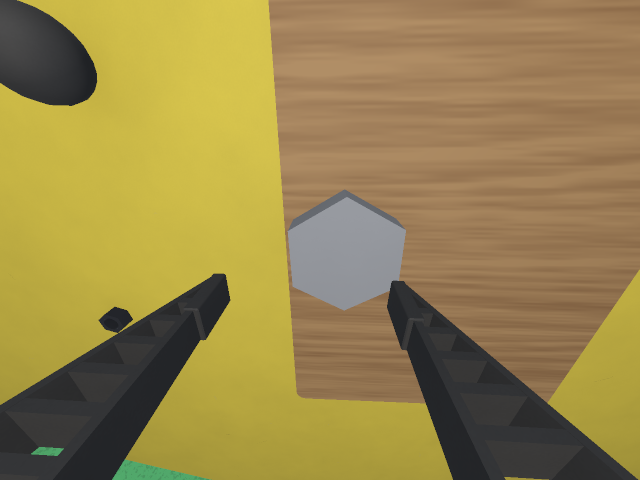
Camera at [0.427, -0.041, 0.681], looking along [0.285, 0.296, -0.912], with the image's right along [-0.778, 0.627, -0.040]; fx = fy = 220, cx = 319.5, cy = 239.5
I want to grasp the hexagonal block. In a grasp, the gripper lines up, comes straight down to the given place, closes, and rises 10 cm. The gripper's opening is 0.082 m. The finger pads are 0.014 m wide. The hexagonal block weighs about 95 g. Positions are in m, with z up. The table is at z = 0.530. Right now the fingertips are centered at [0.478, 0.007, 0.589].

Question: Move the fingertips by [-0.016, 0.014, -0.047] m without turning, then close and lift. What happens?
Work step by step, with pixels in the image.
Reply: Open fingertips: [286, 250] and [402, 254]
Their height above the table: 0.012 m
Way in: clear.
The fingers overlap it by 0.010 m from their tips.
Width at the pads: 0.073 m
Once gripped, the pads press on it head-on.
Weight: about 95 g
Center of mass: [344, 252], 0.001 m horizontally from the middle of where it's gripped
The pads can hold that.
Answer: It's held firmly, and lifts cleanly.
